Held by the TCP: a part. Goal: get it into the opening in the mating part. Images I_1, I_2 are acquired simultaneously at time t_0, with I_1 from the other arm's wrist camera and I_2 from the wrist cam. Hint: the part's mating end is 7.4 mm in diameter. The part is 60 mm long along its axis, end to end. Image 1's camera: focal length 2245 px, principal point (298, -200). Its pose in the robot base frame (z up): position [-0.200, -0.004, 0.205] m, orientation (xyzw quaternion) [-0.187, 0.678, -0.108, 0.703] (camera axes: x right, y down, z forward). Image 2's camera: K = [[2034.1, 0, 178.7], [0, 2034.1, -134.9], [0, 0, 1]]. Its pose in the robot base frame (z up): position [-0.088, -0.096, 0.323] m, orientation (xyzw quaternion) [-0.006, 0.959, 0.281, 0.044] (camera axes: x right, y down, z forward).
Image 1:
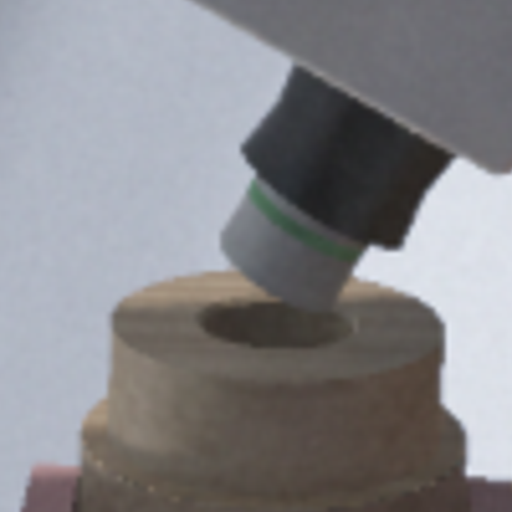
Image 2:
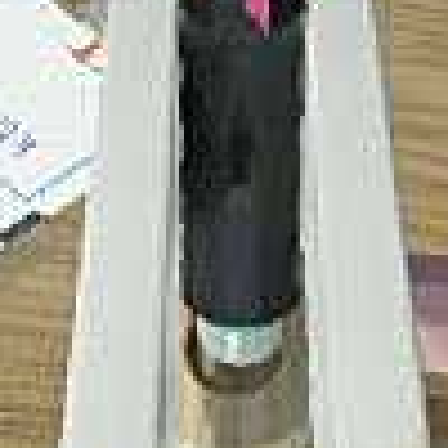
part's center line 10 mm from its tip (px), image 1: (366, 123)
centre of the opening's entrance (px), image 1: (277, 320)
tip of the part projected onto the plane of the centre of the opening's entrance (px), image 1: (271, 324)
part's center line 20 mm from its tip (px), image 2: (241, 145)
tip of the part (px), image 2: (240, 338)

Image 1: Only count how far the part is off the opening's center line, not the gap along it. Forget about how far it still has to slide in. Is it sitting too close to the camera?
Yes
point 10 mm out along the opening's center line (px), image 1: (283, 145)

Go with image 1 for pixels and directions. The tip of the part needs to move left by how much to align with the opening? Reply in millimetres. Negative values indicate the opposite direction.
0
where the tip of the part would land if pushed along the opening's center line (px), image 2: (241, 350)
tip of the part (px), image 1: (273, 274)

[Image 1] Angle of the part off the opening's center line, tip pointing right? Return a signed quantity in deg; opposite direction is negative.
-29

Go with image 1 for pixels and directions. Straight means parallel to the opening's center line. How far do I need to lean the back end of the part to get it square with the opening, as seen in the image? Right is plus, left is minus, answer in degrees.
-29°
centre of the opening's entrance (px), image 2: (233, 347)
